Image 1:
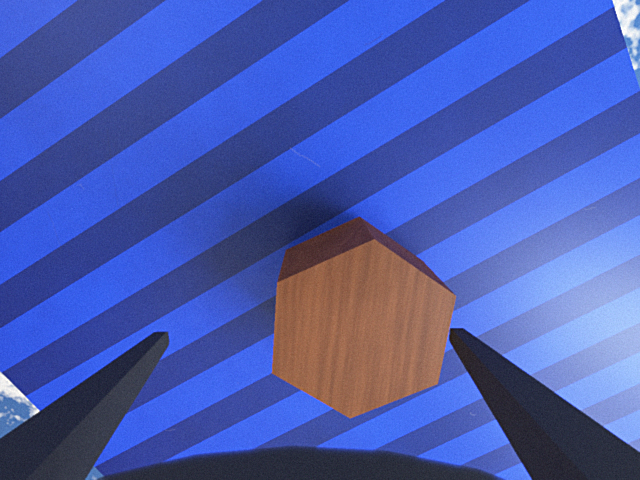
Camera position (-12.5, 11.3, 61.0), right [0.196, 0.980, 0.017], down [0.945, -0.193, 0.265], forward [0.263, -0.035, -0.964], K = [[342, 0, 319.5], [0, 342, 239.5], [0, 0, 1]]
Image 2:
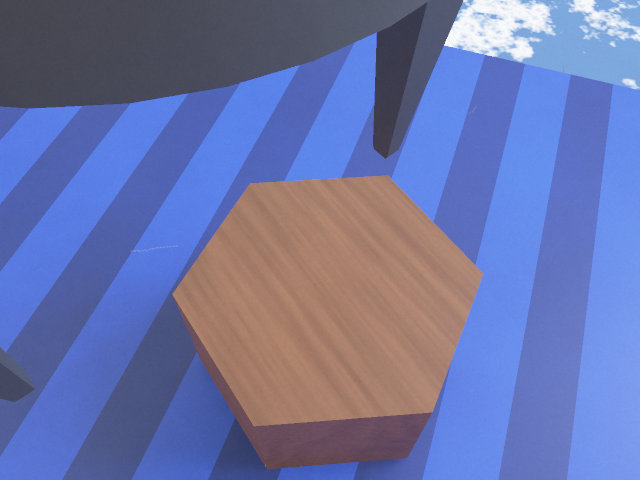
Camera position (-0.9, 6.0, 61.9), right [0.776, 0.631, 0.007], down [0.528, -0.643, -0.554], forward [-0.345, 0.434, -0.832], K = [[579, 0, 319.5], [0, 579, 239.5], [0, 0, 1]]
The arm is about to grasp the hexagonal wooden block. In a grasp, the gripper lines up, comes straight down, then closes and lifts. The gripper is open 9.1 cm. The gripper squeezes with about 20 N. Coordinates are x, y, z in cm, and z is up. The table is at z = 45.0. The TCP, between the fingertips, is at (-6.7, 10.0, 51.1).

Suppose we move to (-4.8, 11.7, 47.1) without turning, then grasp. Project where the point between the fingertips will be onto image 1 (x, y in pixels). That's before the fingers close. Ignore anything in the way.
(356, 317)

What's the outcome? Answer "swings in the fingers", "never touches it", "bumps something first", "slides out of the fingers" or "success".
success

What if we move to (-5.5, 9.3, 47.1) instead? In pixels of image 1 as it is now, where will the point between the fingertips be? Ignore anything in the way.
(299, 312)

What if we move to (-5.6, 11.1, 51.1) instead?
(348, 356)

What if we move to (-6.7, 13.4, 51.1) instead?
(413, 316)
